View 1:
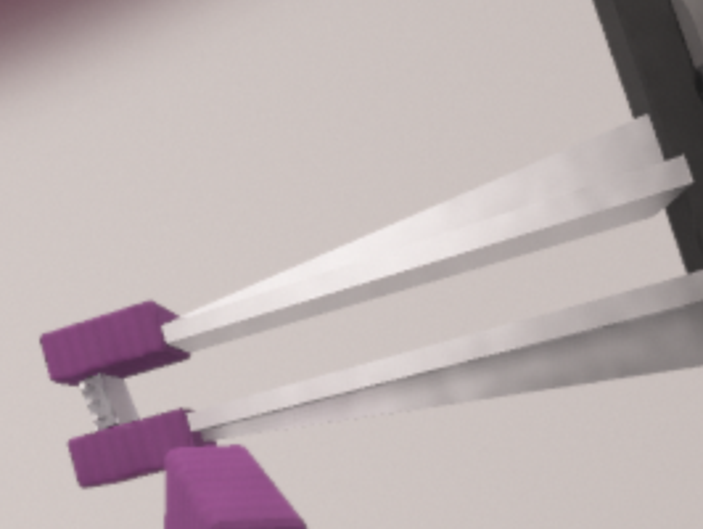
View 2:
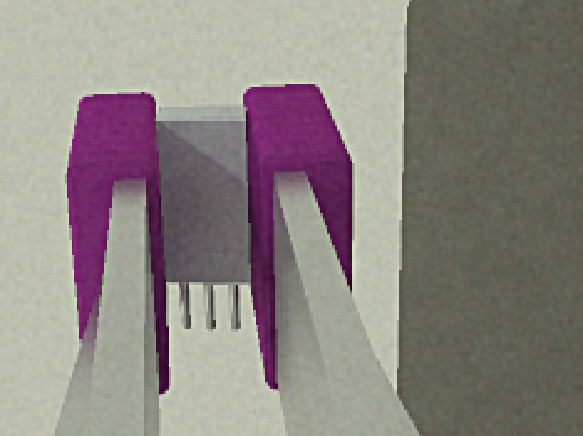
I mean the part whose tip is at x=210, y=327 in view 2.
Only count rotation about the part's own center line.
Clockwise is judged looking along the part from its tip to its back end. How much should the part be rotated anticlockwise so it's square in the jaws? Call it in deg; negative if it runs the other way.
-6
